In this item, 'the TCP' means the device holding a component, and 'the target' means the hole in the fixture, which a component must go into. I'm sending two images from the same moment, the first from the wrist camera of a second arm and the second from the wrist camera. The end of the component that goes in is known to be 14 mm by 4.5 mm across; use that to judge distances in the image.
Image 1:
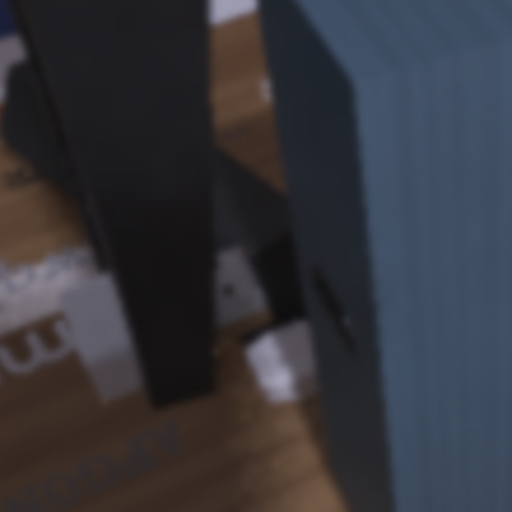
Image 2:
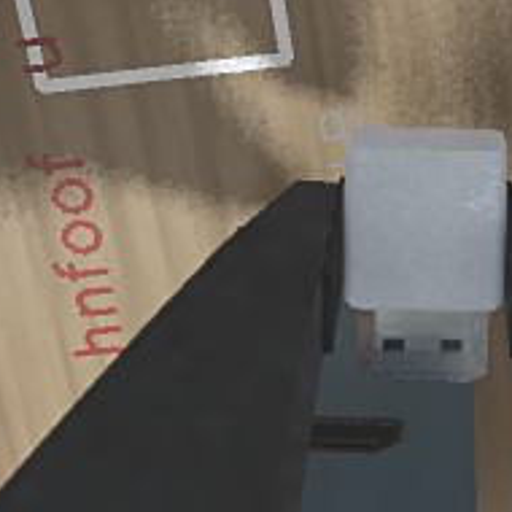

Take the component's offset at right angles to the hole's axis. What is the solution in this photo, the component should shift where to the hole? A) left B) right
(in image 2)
A
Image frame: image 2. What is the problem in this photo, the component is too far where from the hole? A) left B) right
B
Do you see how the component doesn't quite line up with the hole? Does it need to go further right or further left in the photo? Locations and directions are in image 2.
It needs to go further left.
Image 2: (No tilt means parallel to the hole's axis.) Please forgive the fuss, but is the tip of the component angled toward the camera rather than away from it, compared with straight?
Yes
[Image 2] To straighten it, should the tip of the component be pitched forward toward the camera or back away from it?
The tip should be pitched back away from the camera.
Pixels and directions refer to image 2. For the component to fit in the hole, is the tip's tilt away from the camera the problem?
No
